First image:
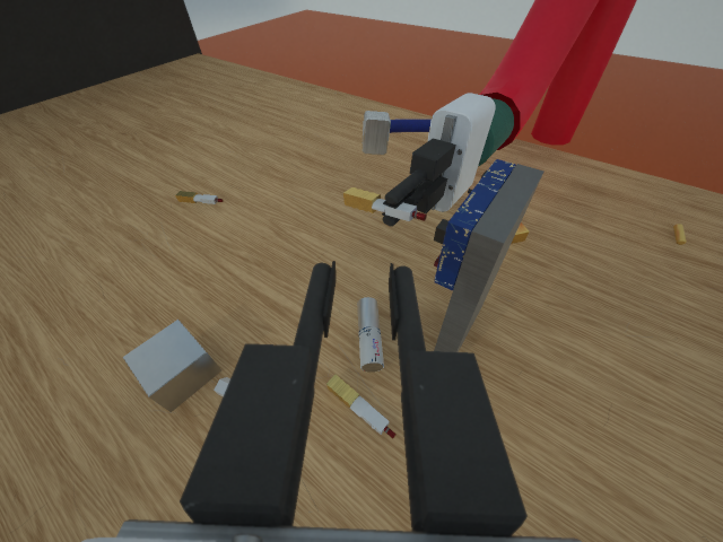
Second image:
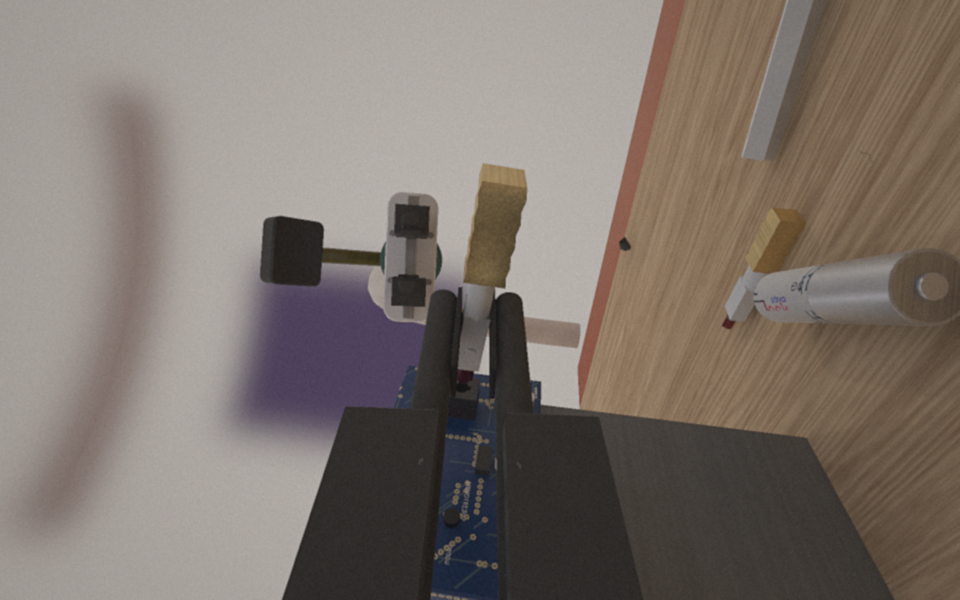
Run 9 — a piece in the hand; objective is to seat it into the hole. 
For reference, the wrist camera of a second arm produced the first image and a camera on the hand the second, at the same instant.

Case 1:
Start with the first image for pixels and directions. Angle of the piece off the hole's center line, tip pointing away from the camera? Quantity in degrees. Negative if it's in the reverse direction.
-5
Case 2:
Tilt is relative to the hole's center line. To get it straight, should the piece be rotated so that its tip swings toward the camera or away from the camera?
Away from the camera
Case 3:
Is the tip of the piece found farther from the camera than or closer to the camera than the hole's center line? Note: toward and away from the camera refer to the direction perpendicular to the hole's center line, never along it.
Farther
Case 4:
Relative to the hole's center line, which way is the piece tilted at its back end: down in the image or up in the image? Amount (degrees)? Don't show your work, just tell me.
Down, 5 degrees
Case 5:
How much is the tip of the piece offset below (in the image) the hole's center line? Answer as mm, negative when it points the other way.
-5
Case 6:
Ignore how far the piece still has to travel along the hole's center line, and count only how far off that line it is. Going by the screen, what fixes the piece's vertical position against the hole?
Bring it lower
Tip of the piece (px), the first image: [425, 217]
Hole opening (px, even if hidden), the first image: [438, 229]
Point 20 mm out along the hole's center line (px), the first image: [411, 219]
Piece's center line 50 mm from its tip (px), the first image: [367, 201]
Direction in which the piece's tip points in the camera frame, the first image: [0.82, 0.33, -0.48]
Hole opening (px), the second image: [461, 387]
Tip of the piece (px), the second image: [463, 378]
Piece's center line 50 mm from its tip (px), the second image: [490, 245]
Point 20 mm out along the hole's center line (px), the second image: [462, 345]
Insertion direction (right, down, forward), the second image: [-0.03, 0.81, 0.59]
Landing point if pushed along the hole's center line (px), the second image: [462, 407]
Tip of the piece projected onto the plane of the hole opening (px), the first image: [443, 224]
